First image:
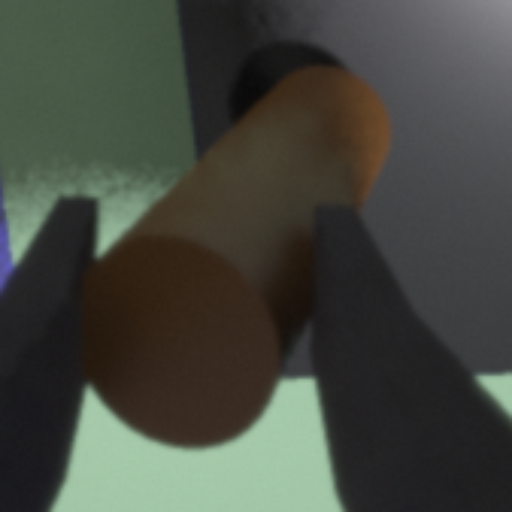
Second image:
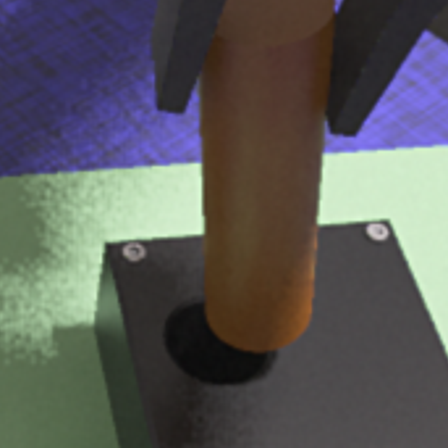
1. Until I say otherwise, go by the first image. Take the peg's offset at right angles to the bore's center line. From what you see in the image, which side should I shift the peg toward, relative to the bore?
The left
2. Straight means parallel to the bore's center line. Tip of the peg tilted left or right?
Right
